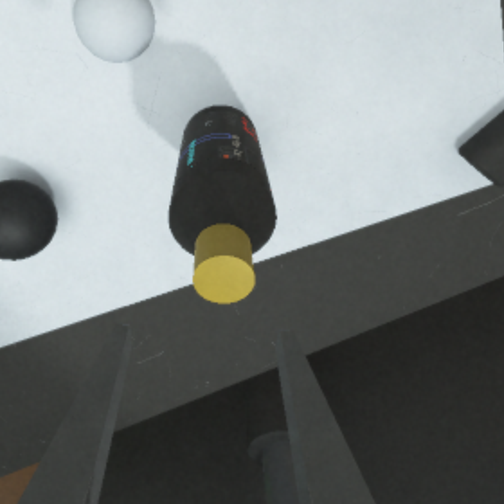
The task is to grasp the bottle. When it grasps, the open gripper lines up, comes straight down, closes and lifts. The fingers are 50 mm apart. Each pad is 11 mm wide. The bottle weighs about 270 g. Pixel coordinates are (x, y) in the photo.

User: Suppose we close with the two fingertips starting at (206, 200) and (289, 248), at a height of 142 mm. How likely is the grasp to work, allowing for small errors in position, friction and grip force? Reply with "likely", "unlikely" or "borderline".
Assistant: unlikely
